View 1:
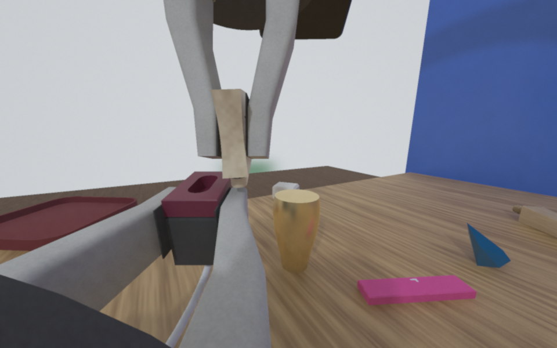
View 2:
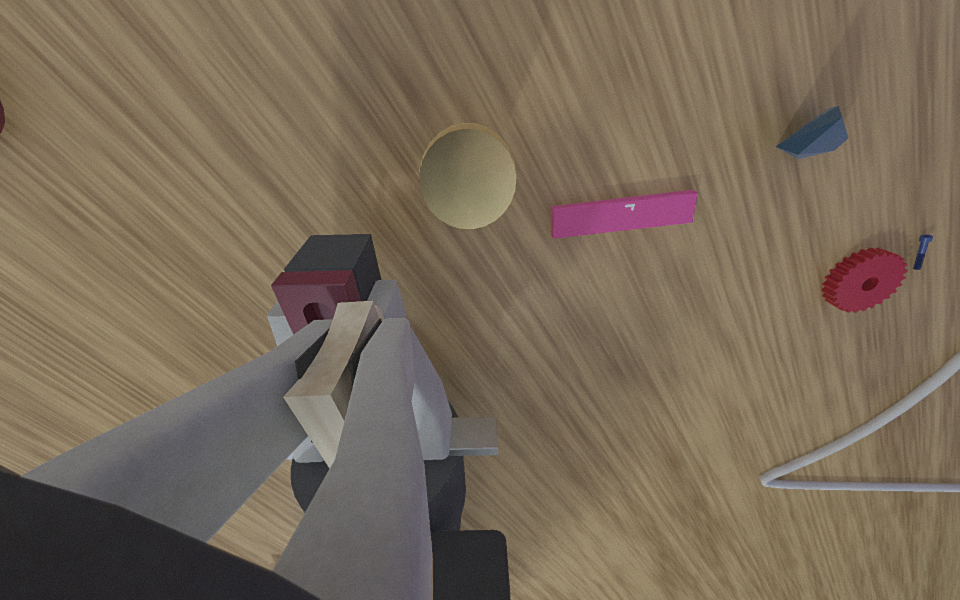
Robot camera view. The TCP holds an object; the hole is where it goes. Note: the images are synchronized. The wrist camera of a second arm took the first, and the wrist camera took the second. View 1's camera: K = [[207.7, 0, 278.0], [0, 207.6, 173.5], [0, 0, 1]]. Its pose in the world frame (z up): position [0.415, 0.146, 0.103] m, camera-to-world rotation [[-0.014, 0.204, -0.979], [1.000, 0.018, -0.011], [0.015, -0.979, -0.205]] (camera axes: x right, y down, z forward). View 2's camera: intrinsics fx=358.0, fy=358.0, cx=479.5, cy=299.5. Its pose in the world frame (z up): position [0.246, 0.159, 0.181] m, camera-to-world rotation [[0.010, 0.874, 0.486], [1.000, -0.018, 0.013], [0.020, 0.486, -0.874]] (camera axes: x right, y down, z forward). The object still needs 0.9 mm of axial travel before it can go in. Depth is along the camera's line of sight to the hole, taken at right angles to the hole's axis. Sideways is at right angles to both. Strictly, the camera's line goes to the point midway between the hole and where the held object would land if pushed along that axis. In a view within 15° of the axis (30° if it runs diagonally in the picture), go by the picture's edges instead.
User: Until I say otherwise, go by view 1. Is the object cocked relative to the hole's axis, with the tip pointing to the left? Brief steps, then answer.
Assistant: Tip at (240, 180)
30 mm back along its center line: (234, 119)
If it were straight, that would be at (236, 119)
The difference has a component of 2.0 px to the left
At about 2.21 px/mm, that's 2.0 / 2.21 = 0.9 mm
Its tail end leans asin(0.9 / 30) = 2° that way, so its tip points to the right
Answer: no

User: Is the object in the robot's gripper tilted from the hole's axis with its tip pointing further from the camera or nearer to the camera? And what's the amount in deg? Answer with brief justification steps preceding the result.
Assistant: If it were straight, the object would be seen about 69° from end-on
It's seen about 70° from end-on
Its tail end leans 70 - 69 = 1° further from the camera, so its tip points nearer to the camera
Answer: 1° nearer

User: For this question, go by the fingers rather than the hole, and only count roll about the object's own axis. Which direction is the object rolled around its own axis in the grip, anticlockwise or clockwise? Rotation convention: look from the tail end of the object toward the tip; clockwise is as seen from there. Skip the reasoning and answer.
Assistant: anticlockwise

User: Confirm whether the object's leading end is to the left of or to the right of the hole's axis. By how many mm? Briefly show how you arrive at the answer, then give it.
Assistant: Tip at (240, 180), hole at (203, 183)
Gap along the axis ≈ 0.9 mm
Pushed straight in, it lands at (240, 182)
Its miss has a component of 37.0 px to the right
Scale that way ≈ 2.05 px/mm
Offset = 37.0 / 2.05 = 18.0 mm
Answer: 18.0 mm right

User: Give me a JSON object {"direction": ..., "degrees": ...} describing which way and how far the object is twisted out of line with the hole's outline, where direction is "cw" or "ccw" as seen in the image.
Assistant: {"direction": "ccw", "degrees": 4}

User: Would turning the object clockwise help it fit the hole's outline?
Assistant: Yes.

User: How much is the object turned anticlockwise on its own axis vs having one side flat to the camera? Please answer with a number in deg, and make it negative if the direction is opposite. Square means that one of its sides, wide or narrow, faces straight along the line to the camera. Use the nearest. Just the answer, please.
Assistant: -7

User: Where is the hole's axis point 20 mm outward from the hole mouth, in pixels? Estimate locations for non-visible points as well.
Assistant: (198, 143)

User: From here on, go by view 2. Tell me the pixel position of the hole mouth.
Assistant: (324, 328)

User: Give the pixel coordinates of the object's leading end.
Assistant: (376, 326)

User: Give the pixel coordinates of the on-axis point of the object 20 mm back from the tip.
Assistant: (358, 370)

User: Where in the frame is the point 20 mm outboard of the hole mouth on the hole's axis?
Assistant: (301, 373)

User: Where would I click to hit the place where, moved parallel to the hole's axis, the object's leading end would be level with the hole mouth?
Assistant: (376, 324)
